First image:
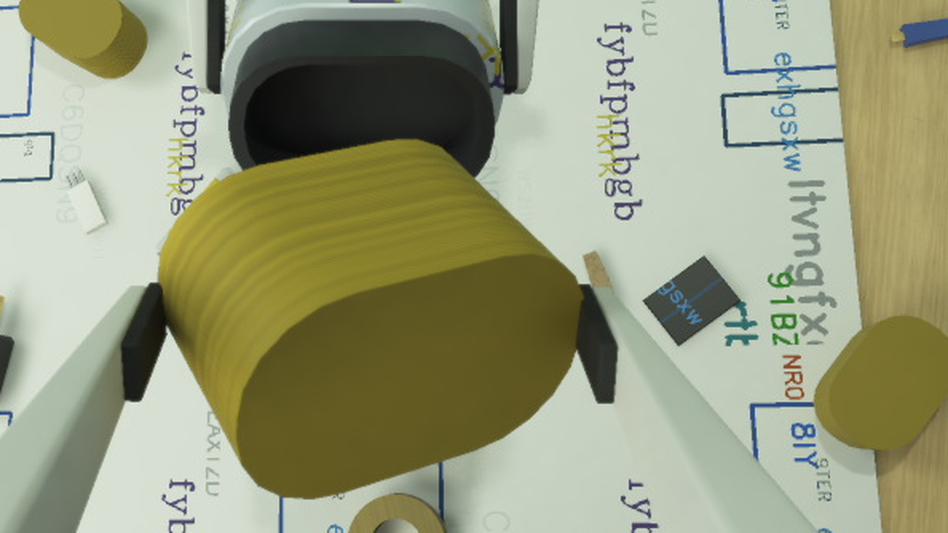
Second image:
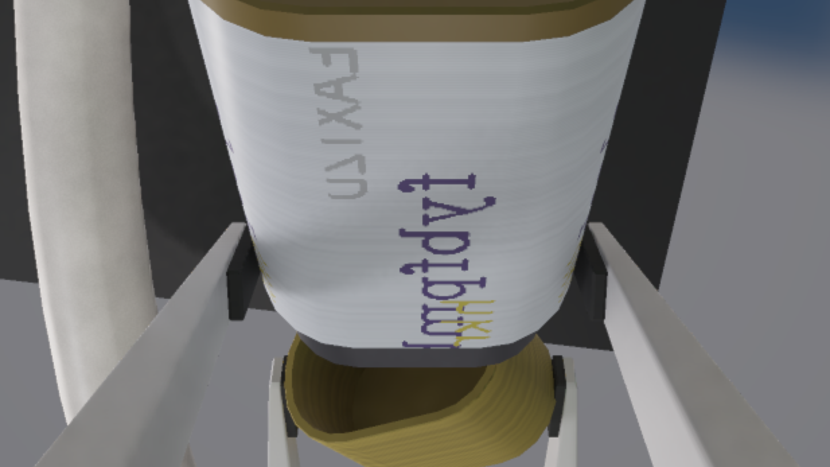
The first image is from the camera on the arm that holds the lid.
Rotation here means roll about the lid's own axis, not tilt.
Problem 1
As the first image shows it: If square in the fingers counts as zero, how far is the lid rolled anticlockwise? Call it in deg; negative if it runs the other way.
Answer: -4

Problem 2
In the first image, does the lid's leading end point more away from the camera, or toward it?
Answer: Away

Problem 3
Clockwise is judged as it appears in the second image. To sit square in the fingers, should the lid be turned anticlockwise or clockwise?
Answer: Clockwise

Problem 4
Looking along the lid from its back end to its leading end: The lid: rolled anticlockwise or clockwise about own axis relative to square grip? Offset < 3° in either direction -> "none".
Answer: Clockwise

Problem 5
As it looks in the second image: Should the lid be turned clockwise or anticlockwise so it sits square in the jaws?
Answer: Clockwise
